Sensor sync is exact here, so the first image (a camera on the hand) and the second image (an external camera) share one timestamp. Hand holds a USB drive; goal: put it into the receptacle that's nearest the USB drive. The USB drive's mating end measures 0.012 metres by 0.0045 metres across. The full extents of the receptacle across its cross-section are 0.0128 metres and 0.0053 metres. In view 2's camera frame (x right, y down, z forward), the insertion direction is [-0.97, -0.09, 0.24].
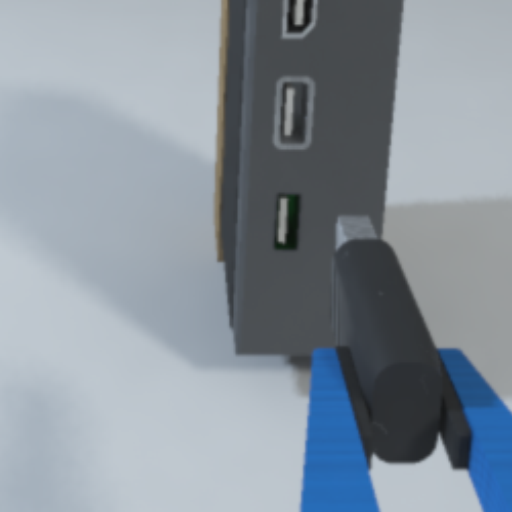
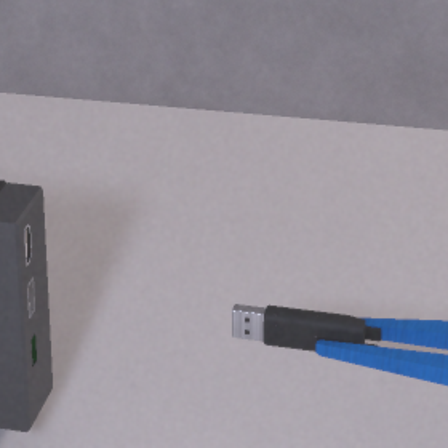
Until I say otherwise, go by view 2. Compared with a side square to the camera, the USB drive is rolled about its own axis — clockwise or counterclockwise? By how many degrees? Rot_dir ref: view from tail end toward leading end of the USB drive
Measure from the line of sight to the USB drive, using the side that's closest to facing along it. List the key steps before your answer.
Across its leading end, its midline runs from [233, 306] to [233, 334]
Square to the camera, that would run from [235, 304] to [231, 337]
So it's rolled about 35° counterclockwise
Answer: 35° counterclockwise
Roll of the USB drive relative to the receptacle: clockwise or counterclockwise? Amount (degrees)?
2° counterclockwise
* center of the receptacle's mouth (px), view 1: [293, 113]
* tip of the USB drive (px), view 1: [351, 254]
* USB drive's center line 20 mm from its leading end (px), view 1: [370, 311]
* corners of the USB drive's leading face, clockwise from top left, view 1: [337, 215], [368, 215], [364, 292], [333, 292]
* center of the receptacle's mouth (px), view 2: [31, 297]
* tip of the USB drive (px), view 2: [233, 320]
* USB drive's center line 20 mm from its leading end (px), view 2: [287, 327]
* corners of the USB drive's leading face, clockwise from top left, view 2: [234, 303], [234, 330], [231, 337], [231, 310]
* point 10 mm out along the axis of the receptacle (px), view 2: [56, 301]
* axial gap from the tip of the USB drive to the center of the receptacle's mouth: 77.4 mm
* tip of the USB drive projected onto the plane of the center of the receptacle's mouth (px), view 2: [32, 294]
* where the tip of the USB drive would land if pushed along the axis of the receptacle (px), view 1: [302, 111]
